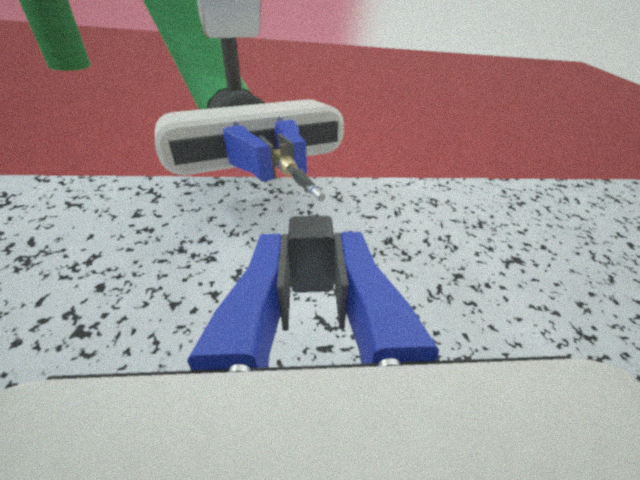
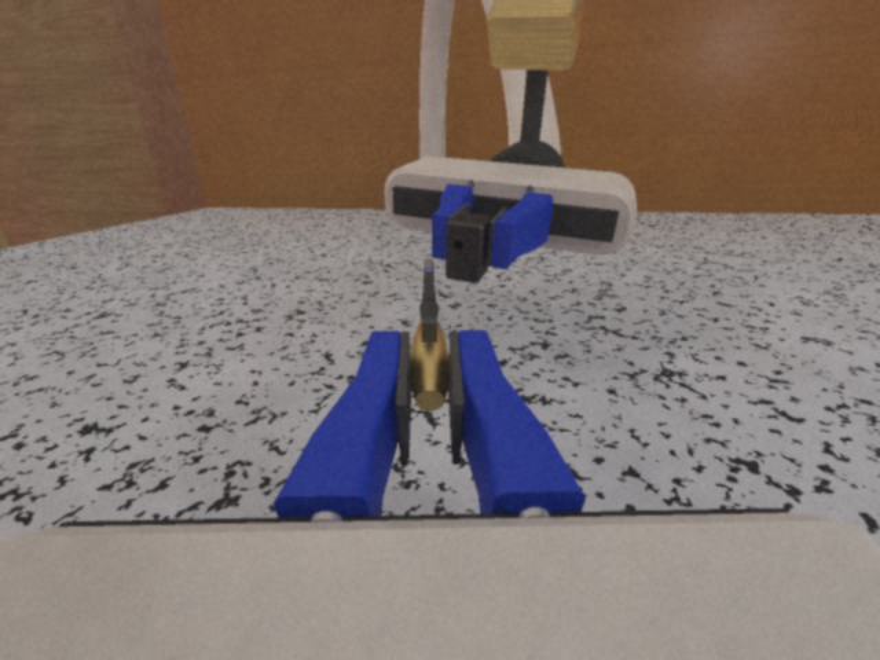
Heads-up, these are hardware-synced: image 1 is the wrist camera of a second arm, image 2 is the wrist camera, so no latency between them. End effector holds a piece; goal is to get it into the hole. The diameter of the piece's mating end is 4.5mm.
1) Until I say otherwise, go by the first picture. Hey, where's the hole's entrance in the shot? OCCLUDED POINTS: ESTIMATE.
(317, 234)
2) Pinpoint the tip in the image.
(321, 197)
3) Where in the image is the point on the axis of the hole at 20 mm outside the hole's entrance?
(315, 209)
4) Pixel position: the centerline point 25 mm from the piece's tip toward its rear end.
(303, 180)
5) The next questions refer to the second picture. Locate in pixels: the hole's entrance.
(457, 245)
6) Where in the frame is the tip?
(428, 262)
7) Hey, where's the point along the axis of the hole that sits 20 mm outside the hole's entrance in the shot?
(443, 260)
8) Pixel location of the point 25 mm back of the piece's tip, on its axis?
(429, 295)
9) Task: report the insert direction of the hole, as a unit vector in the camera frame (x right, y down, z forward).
[0.34, -0.47, 0.81]
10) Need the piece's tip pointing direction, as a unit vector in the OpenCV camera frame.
[-0.02, -0.59, 0.81]
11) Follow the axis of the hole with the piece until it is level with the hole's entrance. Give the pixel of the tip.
(451, 241)
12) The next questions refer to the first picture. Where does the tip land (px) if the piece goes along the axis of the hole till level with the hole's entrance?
(324, 231)
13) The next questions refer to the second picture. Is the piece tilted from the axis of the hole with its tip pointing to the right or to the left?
left
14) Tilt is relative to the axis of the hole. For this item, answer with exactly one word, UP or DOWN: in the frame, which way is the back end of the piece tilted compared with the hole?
DOWN
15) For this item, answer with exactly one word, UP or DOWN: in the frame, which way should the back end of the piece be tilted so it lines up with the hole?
UP
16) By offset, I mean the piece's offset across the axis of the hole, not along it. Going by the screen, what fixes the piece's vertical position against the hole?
Bring it lower
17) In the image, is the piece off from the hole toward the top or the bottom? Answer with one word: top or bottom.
top
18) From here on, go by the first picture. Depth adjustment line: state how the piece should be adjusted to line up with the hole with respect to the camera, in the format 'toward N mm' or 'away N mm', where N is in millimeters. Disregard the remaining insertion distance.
away 1 mm
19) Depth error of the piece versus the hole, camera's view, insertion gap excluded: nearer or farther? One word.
nearer
